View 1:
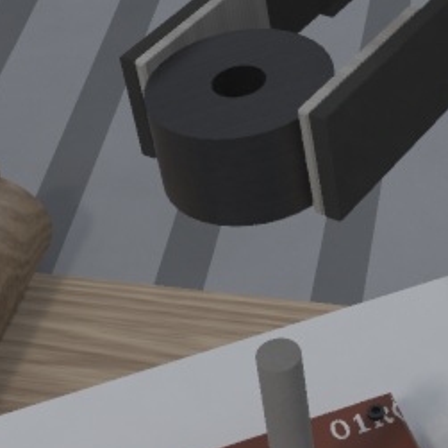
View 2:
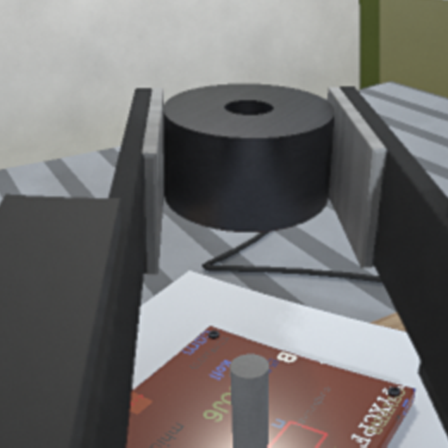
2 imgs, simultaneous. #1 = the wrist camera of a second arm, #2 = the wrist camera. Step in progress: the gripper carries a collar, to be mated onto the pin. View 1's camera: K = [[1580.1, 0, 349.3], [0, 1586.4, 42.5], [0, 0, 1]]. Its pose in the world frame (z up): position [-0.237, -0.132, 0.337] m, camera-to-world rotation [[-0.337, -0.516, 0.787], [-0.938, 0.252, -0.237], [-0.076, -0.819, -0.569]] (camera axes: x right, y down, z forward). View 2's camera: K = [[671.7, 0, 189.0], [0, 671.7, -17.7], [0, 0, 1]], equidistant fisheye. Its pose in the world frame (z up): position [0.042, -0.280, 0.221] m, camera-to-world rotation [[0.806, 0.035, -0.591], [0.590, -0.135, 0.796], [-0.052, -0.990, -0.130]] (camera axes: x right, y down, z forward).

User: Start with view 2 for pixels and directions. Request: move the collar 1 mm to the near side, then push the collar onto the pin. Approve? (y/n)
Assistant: No. That move goes the wrong way. Swing the collar's top 3 deg left, pivoting on its bottom. Shift the collar 1 mm to the far side. Then slide it straight on.
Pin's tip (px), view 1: (278, 354)
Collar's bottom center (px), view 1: (255, 167)
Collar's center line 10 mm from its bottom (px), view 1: (246, 121)
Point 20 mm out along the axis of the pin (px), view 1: (267, 278)
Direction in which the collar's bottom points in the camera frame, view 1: [0.12, 0.83, 0.54]
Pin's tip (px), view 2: (249, 365)
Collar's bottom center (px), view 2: (246, 194)
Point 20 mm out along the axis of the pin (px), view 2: (248, 297)
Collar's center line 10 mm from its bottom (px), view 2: (247, 148)
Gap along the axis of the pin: 46 mm
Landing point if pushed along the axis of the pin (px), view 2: (249, 368)
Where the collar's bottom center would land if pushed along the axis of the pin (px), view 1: (281, 351)
